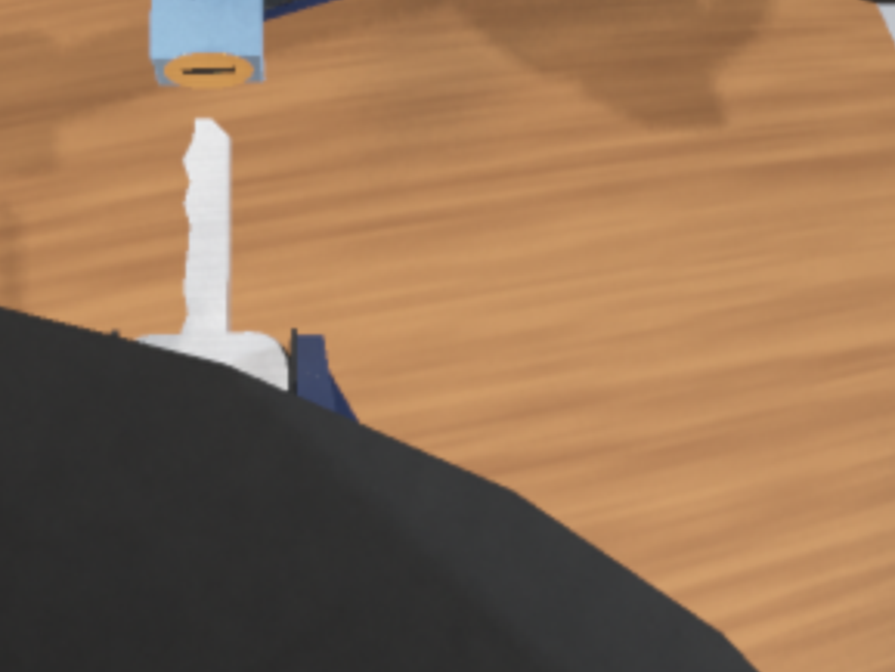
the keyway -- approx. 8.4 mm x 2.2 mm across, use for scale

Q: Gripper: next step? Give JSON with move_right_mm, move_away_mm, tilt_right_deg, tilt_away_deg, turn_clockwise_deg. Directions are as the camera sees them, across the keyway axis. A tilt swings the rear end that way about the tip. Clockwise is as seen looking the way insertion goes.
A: {"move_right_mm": 0.6, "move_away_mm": 1.6, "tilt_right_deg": 1, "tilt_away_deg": -5, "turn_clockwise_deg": 13}
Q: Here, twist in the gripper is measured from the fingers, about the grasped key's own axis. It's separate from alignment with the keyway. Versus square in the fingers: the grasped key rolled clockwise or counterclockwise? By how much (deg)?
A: Hard to tell from this view: somewhere between 6 degrees counterclockwise and 34 degrees counterclockwise. I'd look again from closer, or from another side.
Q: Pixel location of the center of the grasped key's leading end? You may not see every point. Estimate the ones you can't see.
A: (204, 120)
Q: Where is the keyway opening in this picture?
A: (208, 70)
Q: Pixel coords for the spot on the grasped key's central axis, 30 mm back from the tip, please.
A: (202, 315)
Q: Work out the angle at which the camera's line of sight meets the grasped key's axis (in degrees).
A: 73 degrees
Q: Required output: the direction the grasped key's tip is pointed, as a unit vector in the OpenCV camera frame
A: [-0.01, -1.00, 0.04]
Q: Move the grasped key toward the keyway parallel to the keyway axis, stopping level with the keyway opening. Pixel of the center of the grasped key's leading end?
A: (204, 66)
